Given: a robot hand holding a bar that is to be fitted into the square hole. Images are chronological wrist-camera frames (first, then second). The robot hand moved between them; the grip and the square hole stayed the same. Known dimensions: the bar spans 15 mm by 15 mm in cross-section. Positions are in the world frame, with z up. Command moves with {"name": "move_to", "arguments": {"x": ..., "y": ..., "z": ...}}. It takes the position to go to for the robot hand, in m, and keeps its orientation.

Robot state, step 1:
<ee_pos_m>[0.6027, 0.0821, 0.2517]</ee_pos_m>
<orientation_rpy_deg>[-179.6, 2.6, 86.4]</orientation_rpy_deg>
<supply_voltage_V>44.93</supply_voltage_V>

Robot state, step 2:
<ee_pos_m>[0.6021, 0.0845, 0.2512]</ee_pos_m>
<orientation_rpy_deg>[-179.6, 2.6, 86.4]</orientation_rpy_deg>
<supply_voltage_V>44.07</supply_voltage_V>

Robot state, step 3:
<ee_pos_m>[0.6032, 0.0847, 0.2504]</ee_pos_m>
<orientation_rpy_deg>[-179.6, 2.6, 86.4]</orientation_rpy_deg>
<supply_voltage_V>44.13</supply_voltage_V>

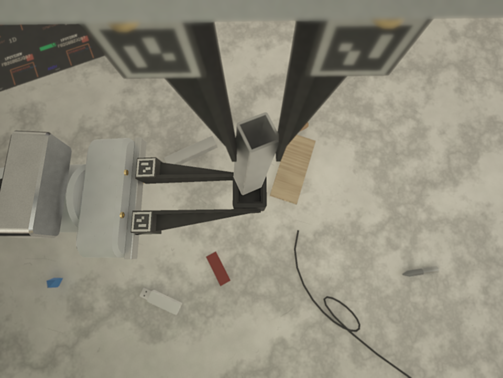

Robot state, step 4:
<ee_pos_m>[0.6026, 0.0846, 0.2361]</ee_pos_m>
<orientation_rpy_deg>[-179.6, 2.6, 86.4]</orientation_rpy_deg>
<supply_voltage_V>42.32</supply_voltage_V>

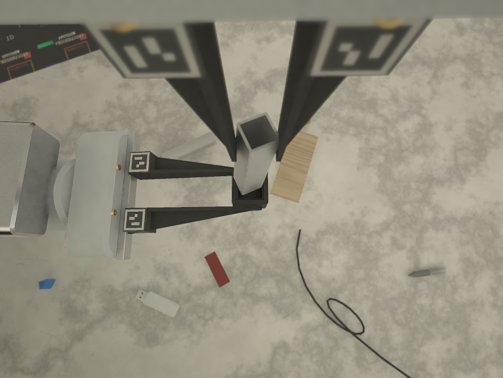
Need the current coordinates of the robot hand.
[0.6026, 0.0846, 0.2361]
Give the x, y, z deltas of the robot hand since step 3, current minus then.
[-0.0006, -0.0001, -0.0143]
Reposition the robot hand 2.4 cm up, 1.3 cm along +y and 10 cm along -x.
{"name": "move_to", "arguments": {"x": 0.5026, "y": 0.0976, "z": 0.2601}}
